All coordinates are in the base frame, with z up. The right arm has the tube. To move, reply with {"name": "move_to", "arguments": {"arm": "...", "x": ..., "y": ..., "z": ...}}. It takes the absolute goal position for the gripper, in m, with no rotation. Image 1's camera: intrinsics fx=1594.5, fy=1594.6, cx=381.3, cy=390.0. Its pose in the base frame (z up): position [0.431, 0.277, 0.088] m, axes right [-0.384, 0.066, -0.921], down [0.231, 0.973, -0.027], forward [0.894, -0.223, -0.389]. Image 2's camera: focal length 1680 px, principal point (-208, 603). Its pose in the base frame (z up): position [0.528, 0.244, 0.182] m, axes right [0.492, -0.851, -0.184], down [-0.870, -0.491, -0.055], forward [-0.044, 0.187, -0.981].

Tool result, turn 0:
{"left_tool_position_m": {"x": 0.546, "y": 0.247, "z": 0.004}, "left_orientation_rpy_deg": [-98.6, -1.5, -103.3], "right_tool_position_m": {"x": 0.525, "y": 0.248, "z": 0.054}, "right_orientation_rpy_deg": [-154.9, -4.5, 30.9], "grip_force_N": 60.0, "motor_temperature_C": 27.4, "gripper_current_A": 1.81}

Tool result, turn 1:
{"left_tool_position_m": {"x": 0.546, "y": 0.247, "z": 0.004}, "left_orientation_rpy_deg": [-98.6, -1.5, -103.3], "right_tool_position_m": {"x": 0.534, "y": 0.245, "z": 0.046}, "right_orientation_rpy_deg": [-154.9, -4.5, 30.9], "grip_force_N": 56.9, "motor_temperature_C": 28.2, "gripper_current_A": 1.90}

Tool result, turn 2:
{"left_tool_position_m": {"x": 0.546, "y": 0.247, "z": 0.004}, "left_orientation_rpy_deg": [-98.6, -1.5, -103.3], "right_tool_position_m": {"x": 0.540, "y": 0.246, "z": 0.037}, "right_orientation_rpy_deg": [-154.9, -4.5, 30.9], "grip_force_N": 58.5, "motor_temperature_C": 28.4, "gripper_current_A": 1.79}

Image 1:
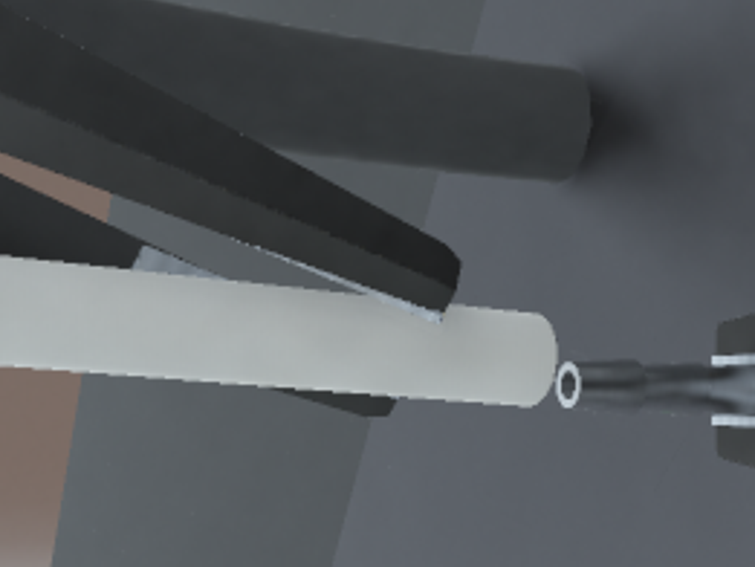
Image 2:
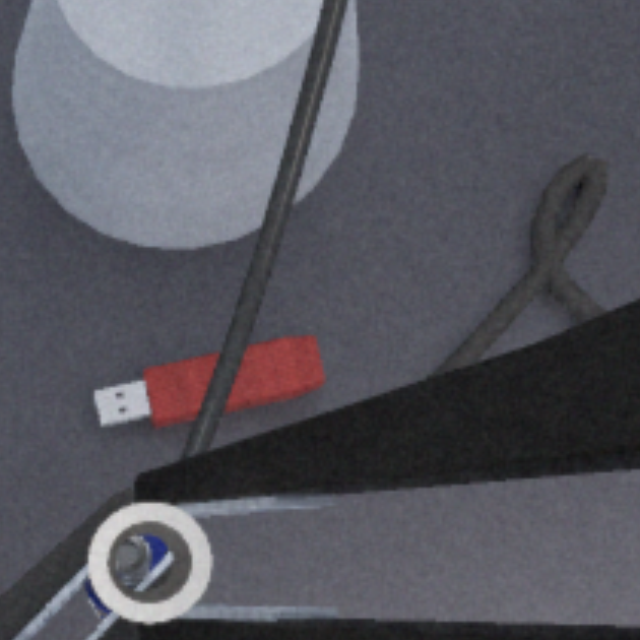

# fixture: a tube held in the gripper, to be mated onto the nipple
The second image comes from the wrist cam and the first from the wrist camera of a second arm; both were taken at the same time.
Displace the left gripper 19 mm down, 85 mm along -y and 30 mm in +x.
{"name": "move_to", "arguments": {"arm": "left", "x": 0.576, "y": 0.162, "z": -0.015}}

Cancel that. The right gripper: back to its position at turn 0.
{"name": "move_to", "arguments": {"arm": "right", "x": 0.525, "y": 0.248, "z": 0.054}}
